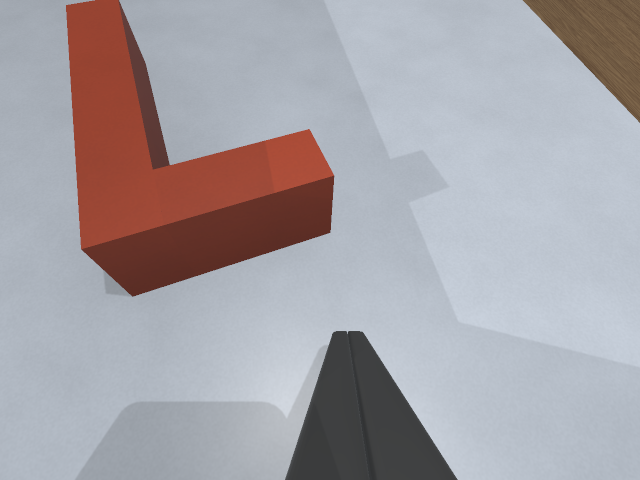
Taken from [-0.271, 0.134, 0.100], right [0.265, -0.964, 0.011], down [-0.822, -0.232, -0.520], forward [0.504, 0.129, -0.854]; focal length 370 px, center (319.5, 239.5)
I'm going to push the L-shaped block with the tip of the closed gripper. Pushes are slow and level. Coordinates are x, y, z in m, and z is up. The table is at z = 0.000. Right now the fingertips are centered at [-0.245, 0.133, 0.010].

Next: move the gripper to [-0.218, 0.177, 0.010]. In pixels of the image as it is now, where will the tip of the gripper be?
[220, 216]

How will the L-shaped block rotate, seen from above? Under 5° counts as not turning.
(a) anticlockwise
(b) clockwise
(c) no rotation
c

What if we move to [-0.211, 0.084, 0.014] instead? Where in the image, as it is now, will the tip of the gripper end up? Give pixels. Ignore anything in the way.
[559, 267]

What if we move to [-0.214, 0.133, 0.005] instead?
[369, 248]

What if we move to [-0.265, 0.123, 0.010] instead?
[370, 451]

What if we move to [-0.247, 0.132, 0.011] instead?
[349, 352]
